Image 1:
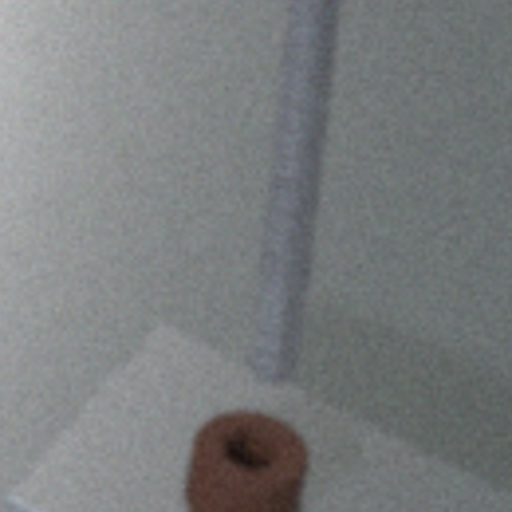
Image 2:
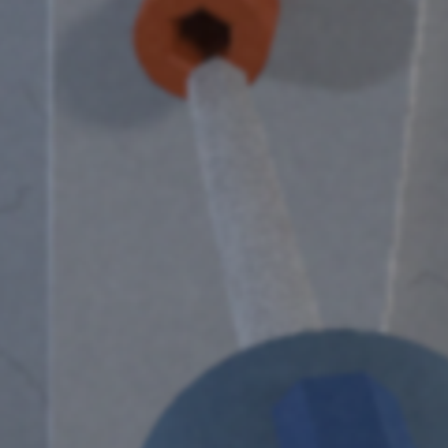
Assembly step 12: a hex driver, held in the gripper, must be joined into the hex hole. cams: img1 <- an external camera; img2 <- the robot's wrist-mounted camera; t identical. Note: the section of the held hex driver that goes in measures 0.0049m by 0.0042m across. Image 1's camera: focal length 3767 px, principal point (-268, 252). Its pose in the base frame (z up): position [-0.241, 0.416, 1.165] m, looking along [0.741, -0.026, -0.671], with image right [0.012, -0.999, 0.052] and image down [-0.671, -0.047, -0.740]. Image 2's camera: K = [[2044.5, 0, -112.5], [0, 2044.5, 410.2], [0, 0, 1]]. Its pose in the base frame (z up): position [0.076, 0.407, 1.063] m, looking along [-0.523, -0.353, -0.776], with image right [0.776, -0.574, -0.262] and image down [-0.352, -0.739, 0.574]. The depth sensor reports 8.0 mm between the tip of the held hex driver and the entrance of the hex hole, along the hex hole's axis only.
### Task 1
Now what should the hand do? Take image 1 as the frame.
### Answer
Tilt the hex driver's rear end 5° right and 14° toward the camera, pivoting on its leading end. Move the hex driver 0.6 mm left and 2.3 mm toward the camera. Then guide it straight in.
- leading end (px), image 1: (273, 375)
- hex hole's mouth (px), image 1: (251, 448)
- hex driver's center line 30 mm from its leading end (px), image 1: (304, 92)
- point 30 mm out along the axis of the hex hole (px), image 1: (298, 219)
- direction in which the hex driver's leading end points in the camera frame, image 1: [-0.03, 0.89, 0.46]
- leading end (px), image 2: (215, 85)
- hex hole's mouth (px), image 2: (200, 42)
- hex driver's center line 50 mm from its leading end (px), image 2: (285, 352)
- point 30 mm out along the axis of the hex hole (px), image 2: (139, 225)
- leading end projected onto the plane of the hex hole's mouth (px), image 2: (229, 41)
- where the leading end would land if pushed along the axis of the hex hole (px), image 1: (260, 434)
